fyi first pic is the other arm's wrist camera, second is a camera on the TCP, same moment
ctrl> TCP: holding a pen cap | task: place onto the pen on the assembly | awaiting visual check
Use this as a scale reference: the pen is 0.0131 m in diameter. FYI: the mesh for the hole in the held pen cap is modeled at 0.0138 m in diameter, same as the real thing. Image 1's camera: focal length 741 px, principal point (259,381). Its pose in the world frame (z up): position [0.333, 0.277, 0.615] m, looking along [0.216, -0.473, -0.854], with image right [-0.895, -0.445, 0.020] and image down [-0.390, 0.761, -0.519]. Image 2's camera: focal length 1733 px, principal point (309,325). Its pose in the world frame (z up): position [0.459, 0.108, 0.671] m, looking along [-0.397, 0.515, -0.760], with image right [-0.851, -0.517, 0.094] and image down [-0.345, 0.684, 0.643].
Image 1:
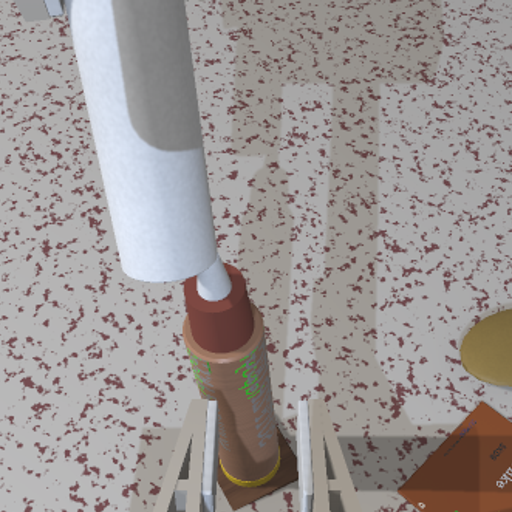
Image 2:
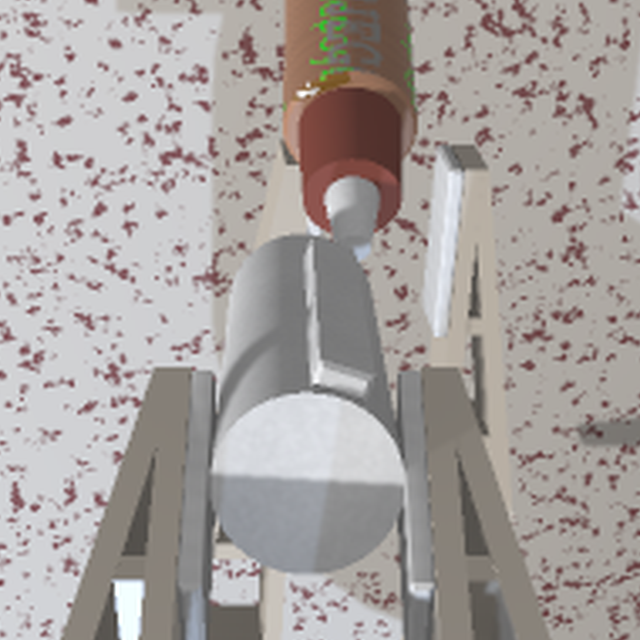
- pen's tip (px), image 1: (208,256)
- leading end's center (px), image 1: (170,260)
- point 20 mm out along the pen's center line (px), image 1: (191,176)
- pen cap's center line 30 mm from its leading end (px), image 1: (138,75)
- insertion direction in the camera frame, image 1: [0.07, 0.48, 0.88]
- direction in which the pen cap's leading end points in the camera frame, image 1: [0.09, 0.81, 0.58]
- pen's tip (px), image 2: (353,248)
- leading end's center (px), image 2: (300,302)
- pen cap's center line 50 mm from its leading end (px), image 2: (306,461)
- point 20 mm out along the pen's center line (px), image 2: (357,369)
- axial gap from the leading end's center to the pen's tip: 5.0 mm
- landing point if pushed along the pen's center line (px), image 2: (301,274)
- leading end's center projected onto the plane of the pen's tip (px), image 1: (175,278)

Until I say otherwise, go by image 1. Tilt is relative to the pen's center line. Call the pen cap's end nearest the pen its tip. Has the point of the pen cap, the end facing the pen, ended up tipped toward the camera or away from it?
Toward the camera

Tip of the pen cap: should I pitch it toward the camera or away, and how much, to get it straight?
Away, 25°

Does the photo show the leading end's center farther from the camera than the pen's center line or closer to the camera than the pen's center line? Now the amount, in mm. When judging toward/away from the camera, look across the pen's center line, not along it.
closer, 3.0 mm

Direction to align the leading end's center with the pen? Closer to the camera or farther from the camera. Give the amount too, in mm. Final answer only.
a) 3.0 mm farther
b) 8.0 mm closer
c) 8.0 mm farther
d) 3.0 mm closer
a

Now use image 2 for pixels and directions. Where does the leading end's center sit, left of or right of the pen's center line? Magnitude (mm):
left, 6.1 mm

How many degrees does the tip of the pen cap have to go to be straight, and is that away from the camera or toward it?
26°, toward the camera

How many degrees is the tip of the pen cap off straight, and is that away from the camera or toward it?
26°, away from the camera

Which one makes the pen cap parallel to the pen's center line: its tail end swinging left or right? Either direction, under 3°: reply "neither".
neither
